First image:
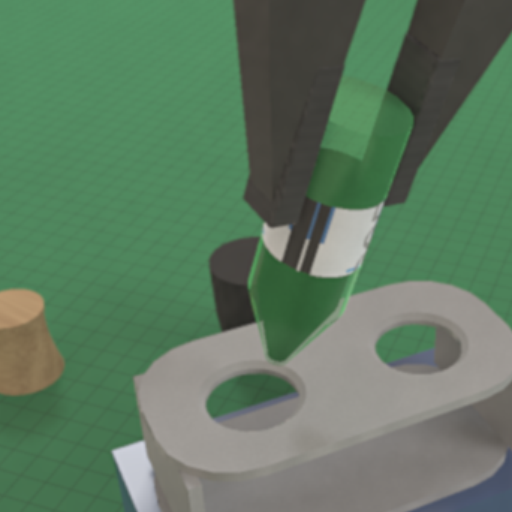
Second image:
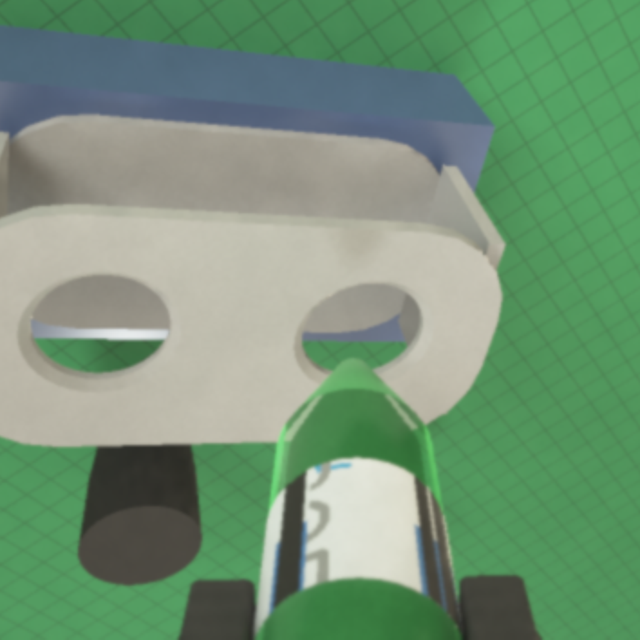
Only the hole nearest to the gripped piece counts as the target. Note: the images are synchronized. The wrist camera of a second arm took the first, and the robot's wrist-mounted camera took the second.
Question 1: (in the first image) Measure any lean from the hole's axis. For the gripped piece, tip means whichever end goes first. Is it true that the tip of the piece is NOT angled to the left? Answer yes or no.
no
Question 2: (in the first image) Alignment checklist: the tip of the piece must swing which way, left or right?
right
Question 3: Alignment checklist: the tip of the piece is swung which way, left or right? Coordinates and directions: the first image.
left
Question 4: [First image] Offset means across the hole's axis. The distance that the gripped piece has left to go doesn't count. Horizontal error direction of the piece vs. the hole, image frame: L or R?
R
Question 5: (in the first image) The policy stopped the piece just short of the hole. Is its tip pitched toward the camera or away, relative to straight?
Its tip is pitched away from the camera.
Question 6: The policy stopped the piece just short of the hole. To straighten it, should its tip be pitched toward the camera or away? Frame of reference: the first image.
Its tip should be pitched toward the camera.
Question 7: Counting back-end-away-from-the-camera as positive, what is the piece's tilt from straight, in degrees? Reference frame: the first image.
-5 degrees
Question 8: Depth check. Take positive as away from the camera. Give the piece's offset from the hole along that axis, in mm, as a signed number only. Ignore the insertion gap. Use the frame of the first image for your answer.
-1.3
